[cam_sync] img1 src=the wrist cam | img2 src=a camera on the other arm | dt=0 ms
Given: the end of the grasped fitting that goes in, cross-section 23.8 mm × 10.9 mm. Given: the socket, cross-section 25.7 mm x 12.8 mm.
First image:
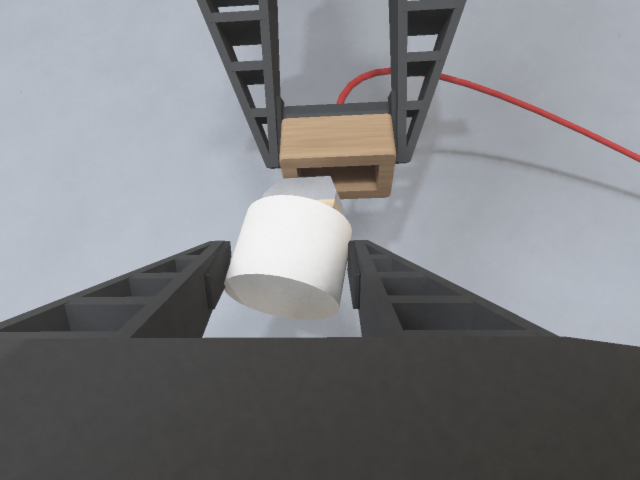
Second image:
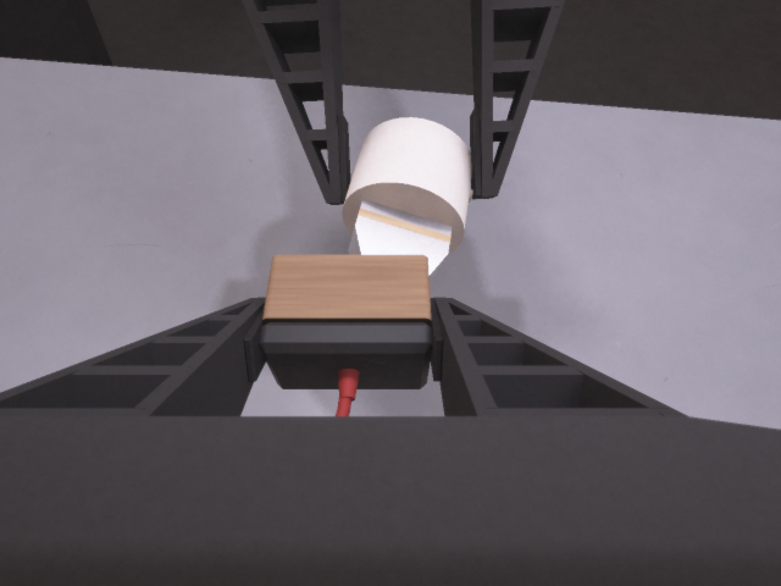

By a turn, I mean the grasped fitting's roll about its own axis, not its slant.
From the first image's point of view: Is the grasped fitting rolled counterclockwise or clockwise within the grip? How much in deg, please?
17.1° counterclockwise

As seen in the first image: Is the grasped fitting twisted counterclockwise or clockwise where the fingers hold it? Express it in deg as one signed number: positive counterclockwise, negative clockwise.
+17.1

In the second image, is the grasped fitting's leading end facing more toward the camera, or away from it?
toward
